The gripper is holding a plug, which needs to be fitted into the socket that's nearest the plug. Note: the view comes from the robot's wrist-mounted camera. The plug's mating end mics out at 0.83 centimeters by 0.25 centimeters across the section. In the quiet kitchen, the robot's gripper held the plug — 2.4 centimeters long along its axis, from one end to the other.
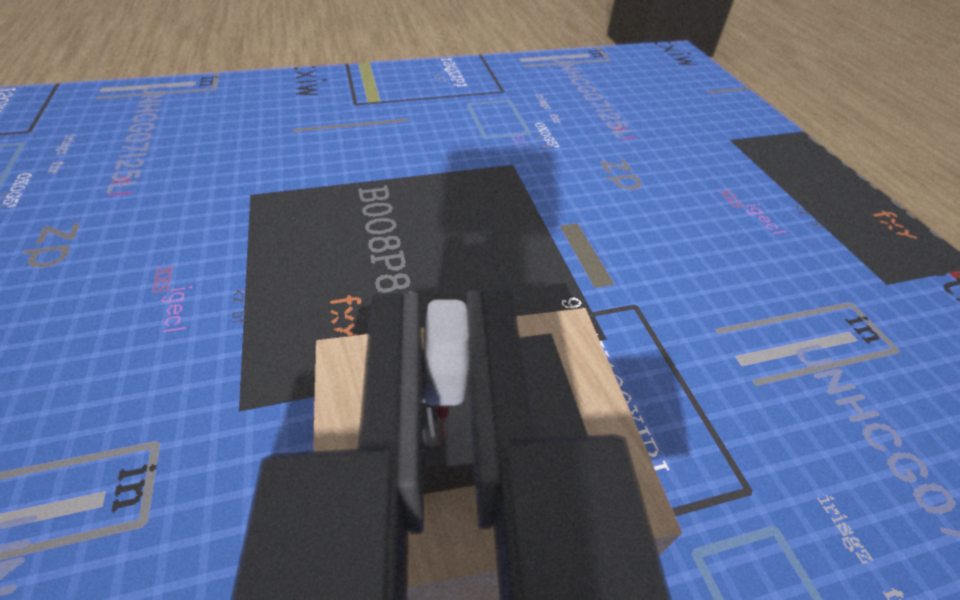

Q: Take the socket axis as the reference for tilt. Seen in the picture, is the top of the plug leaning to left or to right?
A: right

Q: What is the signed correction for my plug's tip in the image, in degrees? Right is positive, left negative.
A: 3°

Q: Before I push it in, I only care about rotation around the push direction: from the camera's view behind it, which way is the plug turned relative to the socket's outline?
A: Clockwise

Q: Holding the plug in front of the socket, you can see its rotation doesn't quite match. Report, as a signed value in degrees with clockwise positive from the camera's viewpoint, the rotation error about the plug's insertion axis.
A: +6 degrees

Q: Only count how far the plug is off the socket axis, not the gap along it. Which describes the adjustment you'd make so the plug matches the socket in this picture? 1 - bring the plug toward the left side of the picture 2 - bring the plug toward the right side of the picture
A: 1
